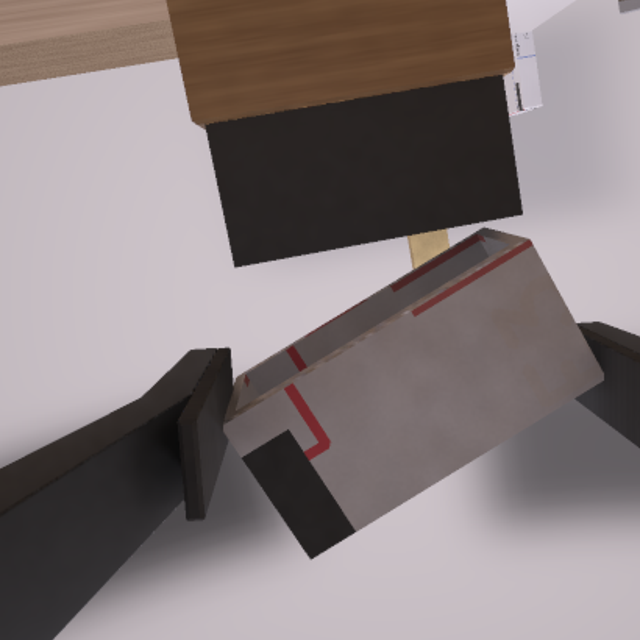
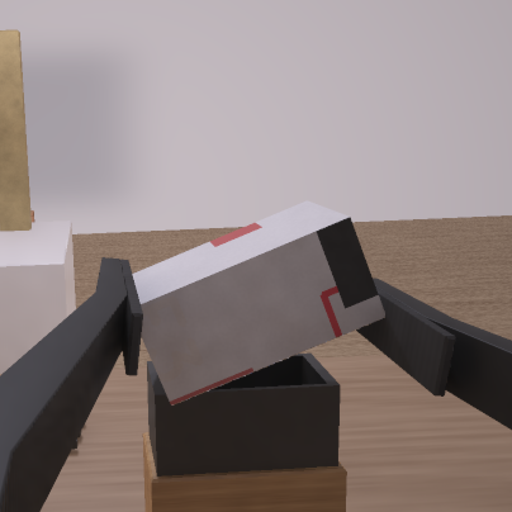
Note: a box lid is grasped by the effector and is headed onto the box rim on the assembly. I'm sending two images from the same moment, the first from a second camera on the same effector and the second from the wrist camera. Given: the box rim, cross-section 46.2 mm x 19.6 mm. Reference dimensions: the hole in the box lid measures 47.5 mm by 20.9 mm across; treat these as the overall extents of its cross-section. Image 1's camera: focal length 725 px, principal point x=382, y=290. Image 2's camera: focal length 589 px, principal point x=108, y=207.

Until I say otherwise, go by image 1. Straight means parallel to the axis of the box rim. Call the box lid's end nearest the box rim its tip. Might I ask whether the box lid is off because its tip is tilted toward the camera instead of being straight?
Yes
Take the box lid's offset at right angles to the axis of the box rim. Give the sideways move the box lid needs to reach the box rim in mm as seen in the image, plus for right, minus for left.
+3.6 mm
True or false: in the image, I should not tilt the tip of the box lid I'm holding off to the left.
True
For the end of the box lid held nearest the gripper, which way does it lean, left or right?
right
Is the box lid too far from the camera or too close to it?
Too close to the camera, by 7.7 mm.
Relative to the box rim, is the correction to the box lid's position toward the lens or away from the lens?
Away from the lens
